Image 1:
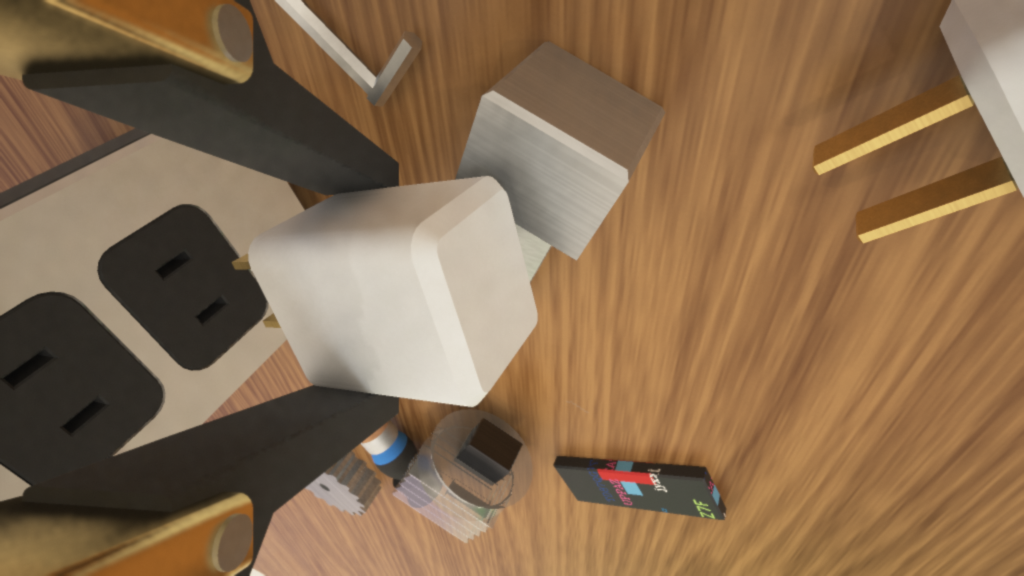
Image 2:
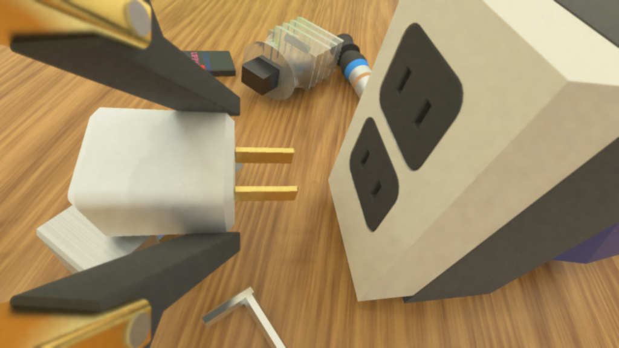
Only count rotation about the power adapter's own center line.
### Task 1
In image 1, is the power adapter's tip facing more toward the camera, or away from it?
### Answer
away
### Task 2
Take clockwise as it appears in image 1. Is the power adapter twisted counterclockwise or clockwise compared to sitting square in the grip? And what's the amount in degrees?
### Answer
counterclockwise, 30°
